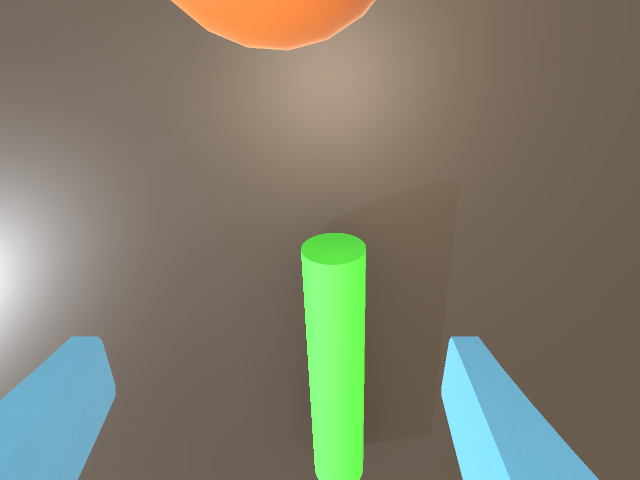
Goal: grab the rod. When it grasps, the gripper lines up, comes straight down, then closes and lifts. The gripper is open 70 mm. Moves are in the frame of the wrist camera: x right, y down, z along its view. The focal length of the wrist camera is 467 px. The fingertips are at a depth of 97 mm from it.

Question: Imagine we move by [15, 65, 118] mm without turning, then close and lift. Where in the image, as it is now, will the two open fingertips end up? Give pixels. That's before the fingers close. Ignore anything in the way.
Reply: [256, 438] and [408, 438]

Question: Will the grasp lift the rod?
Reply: No.

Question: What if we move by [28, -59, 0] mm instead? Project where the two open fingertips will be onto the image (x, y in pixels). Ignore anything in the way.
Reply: [241, 83] and [578, 81]

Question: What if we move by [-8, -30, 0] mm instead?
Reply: [72, 218] and [407, 217]

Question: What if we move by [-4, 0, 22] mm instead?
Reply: [132, 341] and [406, 341]

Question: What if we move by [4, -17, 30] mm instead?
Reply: [172, 271] and [430, 271]

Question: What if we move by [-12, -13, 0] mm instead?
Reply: [52, 299] and [387, 299]

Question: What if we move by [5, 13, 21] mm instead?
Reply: [166, 393] and [443, 394]

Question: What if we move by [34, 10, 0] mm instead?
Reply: [270, 412] and [607, 412]
